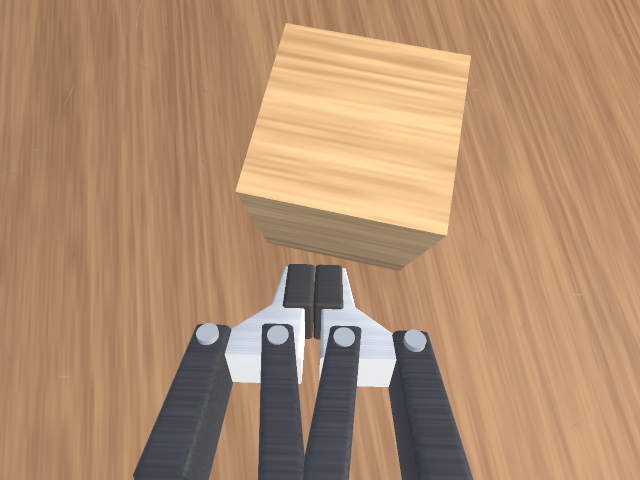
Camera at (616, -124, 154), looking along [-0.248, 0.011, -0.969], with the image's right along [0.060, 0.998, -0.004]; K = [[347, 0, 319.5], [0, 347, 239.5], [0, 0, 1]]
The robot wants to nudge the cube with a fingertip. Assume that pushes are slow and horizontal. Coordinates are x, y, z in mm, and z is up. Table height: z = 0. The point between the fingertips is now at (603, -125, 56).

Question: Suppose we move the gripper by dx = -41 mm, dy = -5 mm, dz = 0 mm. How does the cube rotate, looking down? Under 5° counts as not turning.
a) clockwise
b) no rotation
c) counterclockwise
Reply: a

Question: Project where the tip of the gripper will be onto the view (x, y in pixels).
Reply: (291, 151)

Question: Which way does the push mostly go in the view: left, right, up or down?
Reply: up

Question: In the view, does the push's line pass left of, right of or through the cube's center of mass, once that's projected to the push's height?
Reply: Left of it

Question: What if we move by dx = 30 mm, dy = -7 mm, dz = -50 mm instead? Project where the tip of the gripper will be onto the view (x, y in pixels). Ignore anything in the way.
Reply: (304, 374)

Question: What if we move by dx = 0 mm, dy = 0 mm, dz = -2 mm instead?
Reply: (315, 283)
